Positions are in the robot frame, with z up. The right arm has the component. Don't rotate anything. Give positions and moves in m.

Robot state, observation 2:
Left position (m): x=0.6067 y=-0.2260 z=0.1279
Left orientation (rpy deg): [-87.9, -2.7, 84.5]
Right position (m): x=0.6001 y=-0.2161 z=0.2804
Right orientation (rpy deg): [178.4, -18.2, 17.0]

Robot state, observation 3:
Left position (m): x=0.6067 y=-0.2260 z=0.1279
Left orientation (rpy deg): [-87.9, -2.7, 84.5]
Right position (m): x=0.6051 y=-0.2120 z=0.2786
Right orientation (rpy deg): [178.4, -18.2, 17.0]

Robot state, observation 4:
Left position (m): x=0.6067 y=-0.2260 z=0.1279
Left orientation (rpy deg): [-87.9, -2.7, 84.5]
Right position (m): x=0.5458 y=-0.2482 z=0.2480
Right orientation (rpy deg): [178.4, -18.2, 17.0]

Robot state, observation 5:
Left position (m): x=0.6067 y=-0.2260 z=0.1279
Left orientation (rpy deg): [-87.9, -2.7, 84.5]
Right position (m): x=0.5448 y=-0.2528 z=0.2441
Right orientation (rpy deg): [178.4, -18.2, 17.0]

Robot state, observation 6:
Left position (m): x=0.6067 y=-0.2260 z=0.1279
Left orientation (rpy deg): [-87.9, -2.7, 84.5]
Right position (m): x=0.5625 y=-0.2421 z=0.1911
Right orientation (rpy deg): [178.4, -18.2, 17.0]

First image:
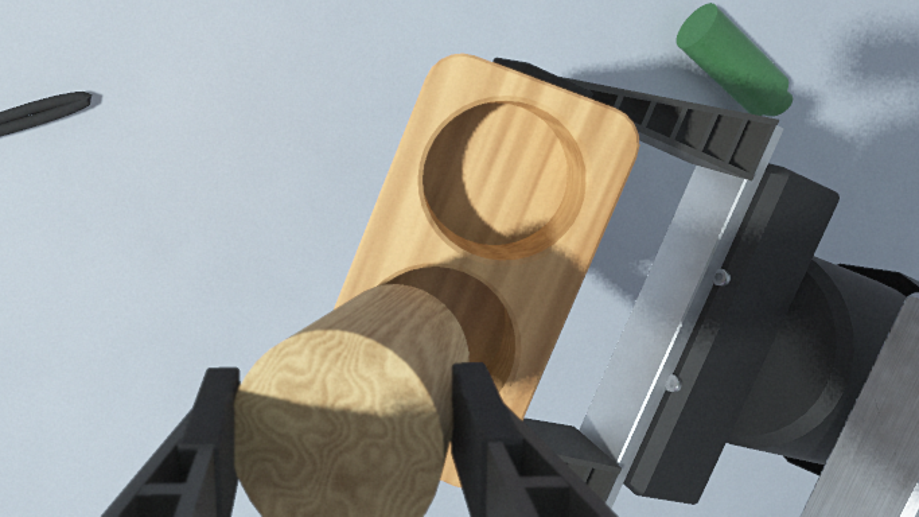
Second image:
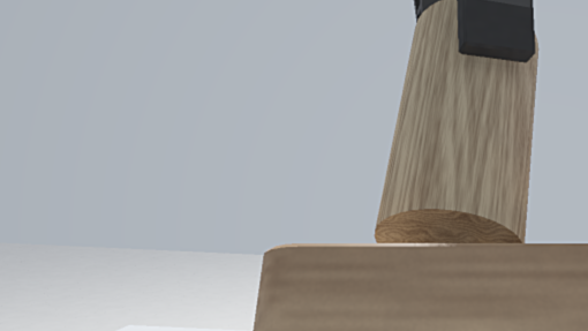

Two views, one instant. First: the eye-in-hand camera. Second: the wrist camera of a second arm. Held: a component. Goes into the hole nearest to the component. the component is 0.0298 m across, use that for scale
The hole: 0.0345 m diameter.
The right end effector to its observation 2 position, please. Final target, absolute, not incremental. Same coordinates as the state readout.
x=0.6001 y=-0.2161 z=0.2804
